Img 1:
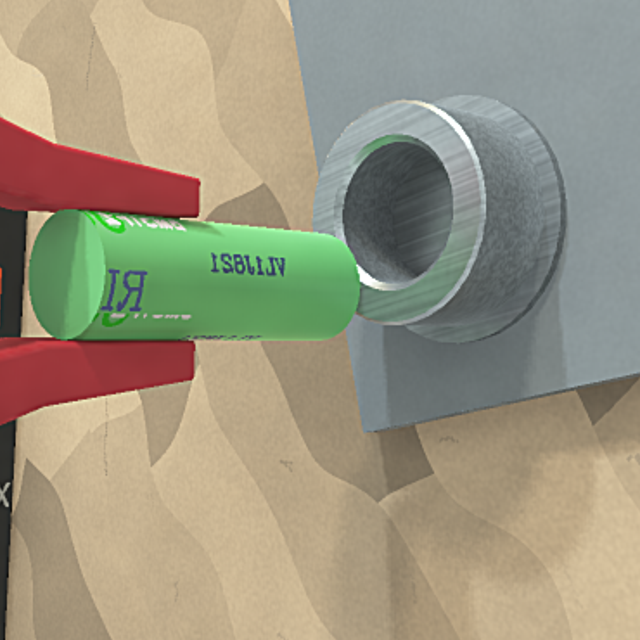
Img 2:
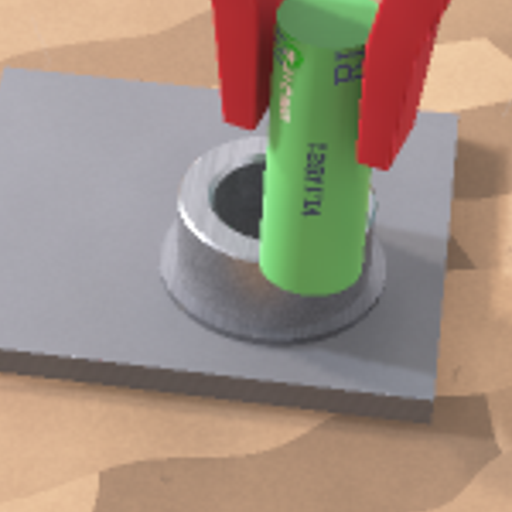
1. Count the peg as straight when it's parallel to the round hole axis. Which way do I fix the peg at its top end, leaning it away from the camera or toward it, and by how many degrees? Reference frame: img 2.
Toward the camera, 2.5°
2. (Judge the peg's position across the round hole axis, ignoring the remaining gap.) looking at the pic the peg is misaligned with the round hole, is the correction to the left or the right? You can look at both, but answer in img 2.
to the left
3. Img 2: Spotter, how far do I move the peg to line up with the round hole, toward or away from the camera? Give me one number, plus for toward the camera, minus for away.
-12.6 mm
